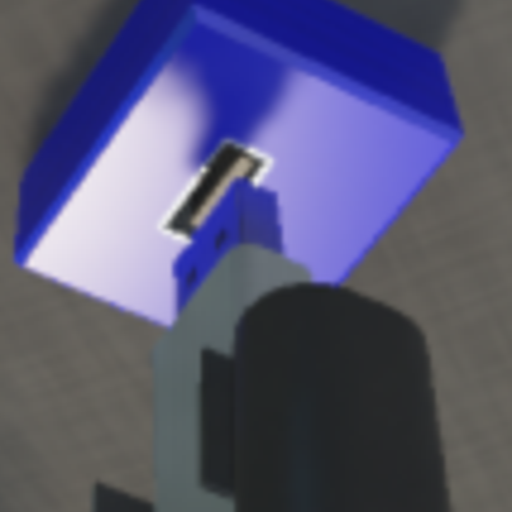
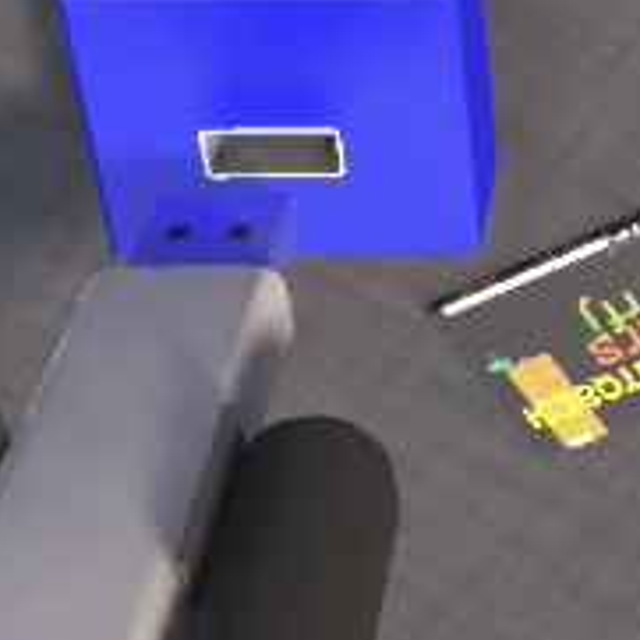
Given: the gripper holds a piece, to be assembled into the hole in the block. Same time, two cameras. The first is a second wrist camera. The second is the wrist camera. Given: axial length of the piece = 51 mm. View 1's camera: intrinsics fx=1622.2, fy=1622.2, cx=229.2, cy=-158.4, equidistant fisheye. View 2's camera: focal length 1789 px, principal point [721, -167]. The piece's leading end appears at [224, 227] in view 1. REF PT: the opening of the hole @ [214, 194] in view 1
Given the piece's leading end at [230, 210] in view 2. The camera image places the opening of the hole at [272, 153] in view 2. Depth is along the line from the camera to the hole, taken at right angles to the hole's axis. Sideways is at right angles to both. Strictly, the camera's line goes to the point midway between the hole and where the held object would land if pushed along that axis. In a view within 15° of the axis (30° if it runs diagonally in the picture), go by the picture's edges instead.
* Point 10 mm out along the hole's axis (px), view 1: [218, 261]
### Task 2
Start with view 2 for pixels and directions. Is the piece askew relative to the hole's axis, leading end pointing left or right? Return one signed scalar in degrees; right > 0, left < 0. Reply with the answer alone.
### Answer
0
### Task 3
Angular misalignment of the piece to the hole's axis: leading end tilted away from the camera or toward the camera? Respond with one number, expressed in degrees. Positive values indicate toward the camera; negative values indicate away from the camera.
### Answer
0
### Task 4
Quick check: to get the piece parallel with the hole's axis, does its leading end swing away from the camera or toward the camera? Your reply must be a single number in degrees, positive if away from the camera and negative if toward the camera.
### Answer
0
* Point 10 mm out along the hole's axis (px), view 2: [246, 223]
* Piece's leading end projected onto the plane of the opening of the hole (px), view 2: [250, 158]
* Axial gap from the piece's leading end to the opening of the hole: 7.6 mm
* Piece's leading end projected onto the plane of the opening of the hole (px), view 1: [220, 178]
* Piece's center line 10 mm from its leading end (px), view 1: [229, 298]
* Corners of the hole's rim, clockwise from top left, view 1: [226, 140], [269, 160], [203, 245], [160, 227]
